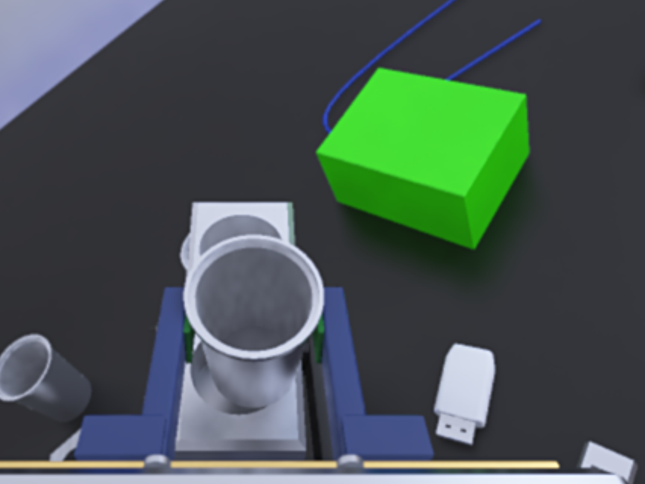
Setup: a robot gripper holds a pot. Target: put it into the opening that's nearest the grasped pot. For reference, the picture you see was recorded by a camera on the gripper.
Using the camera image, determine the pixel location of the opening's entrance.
(239, 366)
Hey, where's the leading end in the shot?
(253, 364)
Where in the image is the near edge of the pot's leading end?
(254, 407)
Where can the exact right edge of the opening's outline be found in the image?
(288, 364)
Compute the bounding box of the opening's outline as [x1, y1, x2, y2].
[190, 322, 288, 414]
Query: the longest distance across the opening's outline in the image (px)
98 px
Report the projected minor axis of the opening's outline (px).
92 px
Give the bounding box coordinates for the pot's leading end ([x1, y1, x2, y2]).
[210, 325, 296, 407]
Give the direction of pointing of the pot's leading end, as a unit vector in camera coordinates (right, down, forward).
[0.00, 0.64, 0.77]
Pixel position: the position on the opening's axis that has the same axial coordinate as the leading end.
(239, 365)
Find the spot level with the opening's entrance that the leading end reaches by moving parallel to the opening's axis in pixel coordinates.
(253, 365)
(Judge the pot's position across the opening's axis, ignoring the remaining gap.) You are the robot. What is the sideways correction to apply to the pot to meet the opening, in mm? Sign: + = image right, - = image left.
-4.3 mm
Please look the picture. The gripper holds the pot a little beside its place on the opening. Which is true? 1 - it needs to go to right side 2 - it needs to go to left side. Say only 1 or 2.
2
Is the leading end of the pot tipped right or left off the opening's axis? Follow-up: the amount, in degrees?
0 deg
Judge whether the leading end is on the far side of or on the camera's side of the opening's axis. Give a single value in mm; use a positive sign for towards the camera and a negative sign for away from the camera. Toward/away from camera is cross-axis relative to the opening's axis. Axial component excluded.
0.0
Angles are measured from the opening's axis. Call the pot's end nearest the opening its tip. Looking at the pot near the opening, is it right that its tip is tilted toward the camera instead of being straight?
No
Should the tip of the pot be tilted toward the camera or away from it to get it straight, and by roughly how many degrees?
Toward the camera, 3°
